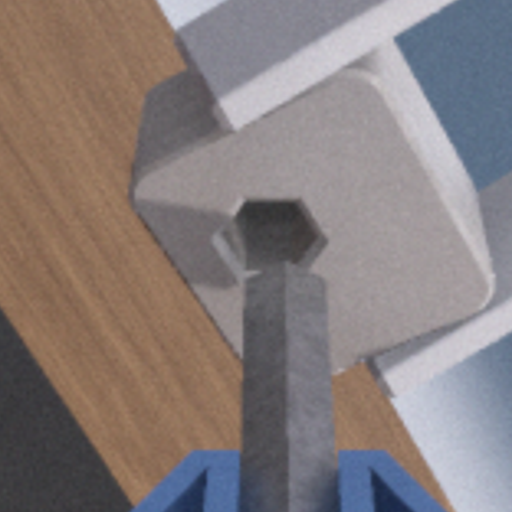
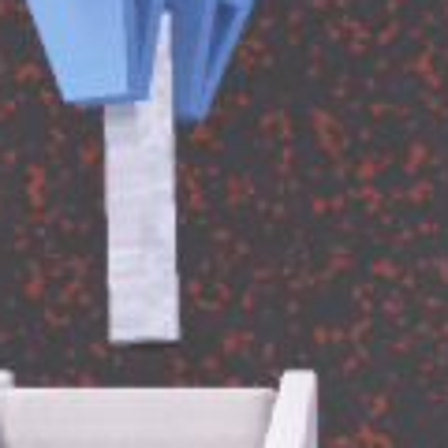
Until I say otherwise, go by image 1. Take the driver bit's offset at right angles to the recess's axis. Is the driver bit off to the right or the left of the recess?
It's off to the right.
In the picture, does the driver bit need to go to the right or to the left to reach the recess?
It needs to go to the left.
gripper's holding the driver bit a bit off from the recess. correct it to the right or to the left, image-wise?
to the left
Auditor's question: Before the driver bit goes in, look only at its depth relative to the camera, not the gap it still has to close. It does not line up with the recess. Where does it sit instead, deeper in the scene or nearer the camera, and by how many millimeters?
Deeper in the scene, 2.2 mm
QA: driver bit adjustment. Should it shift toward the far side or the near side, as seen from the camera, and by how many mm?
Near side, 2.2 mm
